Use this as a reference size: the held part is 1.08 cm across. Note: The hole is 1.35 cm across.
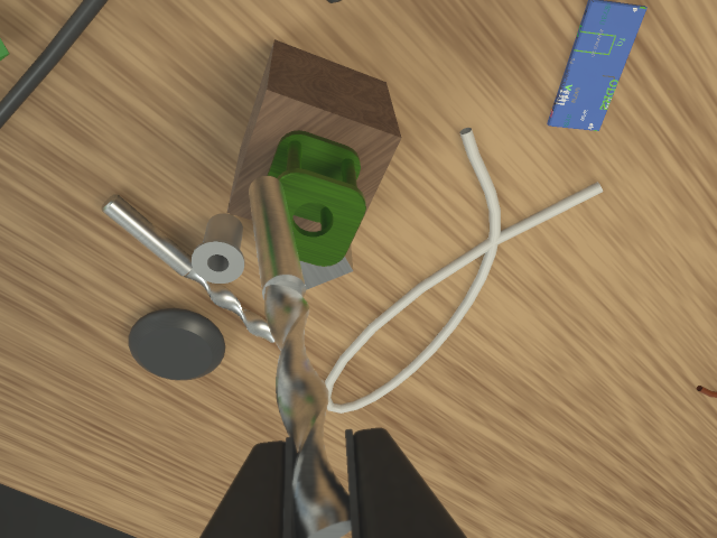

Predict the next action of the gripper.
Tilt the held part's rear end 8 degrees left, pivoting on its leading end. Shift the held part 15.5 mm right and 13.0 mm to the far side. Then guide it straight in.
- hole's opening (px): (313, 220)
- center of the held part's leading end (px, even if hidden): (265, 189)
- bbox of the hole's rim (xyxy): [292, 202, 333, 236]
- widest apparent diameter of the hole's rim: 41 px
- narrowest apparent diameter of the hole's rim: 34 px
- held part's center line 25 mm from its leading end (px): (273, 234)
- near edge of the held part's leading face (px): (266, 177)
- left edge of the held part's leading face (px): (251, 189)
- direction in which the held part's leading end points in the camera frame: [-0.21, -0.60, 0.77]
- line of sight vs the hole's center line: 32 degrees
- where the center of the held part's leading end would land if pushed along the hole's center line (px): (266, 182)
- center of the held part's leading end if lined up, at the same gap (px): (313, 227)
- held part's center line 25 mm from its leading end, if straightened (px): (260, 234)
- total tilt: 8 degrees
